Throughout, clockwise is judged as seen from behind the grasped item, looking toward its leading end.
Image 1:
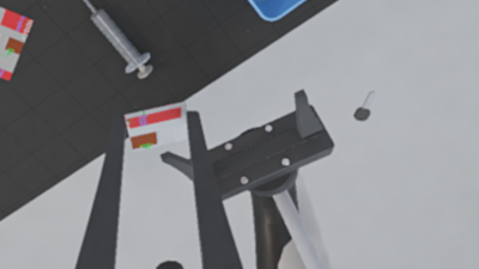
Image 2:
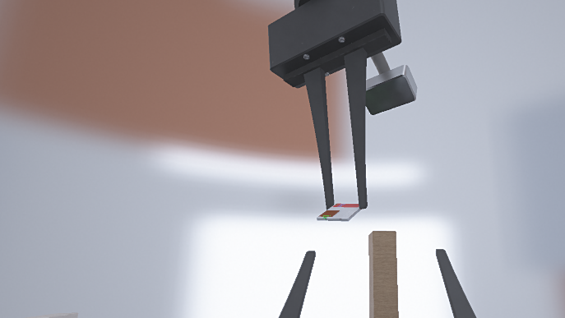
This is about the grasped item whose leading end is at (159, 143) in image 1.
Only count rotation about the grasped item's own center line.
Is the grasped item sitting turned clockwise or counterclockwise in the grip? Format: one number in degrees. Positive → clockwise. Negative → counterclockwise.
-12
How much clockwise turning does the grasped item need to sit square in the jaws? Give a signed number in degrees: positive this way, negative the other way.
12
